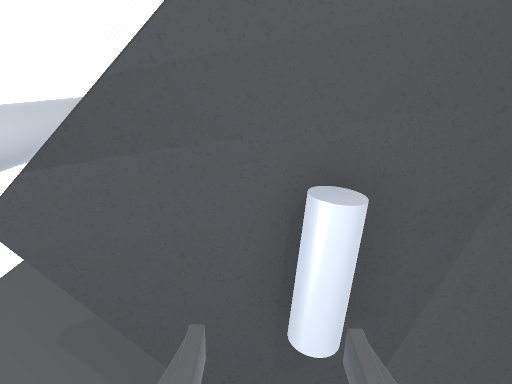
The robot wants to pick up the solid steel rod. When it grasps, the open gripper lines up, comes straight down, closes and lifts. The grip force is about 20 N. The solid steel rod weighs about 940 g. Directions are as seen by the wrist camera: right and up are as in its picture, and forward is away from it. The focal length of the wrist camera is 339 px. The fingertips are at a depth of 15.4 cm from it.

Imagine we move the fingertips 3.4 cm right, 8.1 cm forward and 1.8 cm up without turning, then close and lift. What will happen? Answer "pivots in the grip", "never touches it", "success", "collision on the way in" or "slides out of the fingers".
success

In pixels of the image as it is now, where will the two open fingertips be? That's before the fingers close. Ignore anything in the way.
(272, 264) and (363, 266)

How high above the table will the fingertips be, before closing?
1.3 cm

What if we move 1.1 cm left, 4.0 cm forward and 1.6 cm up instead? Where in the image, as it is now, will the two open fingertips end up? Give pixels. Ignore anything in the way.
(196, 282) and (307, 285)

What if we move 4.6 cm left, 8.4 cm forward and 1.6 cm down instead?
(157, 311) and (247, 313)
